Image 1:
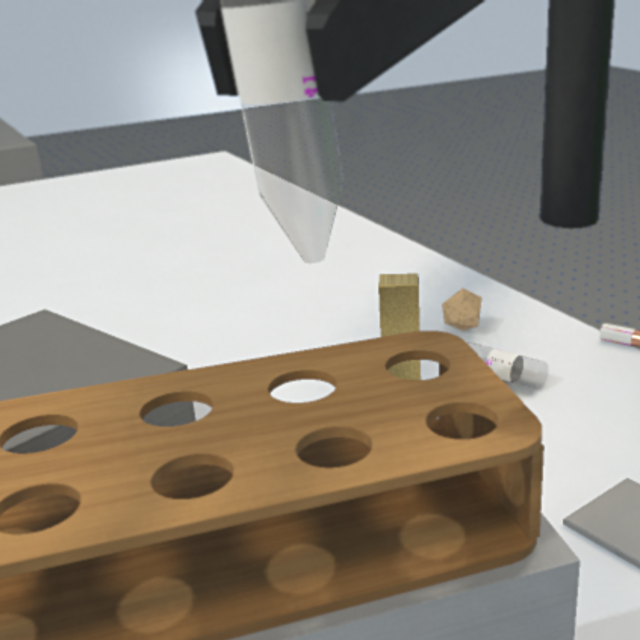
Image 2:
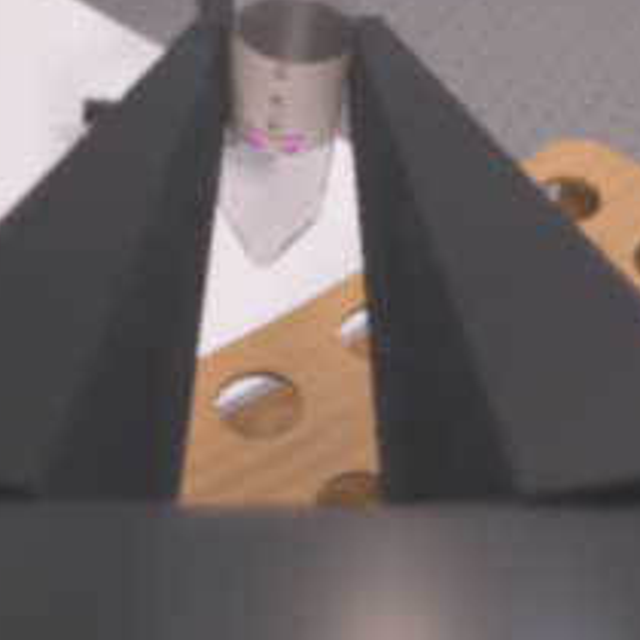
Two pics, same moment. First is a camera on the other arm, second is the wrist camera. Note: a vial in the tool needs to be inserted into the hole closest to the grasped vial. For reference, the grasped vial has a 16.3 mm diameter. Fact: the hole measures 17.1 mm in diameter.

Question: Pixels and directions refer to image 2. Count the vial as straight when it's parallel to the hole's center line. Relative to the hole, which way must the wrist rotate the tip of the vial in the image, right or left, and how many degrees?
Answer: Right, 6 degrees
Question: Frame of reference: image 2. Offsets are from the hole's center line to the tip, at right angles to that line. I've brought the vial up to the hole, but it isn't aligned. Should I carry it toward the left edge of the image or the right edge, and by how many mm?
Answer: The left edge, 0.6 mm
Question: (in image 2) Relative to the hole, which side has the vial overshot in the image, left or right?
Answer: Right
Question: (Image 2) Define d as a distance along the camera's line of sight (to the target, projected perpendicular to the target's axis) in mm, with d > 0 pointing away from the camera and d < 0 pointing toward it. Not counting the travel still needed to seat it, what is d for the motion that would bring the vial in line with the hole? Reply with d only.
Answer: -1.5
